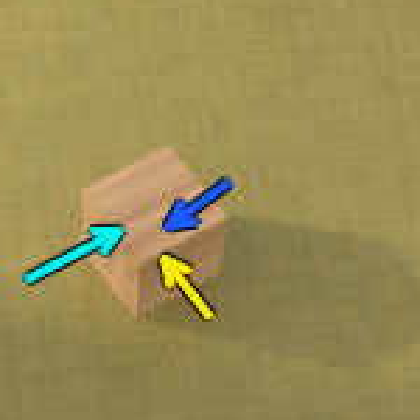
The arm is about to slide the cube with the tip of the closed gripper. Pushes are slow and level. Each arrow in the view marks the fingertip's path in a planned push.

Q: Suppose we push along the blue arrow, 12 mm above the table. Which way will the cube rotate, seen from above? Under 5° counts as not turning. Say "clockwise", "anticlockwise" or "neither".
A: neither
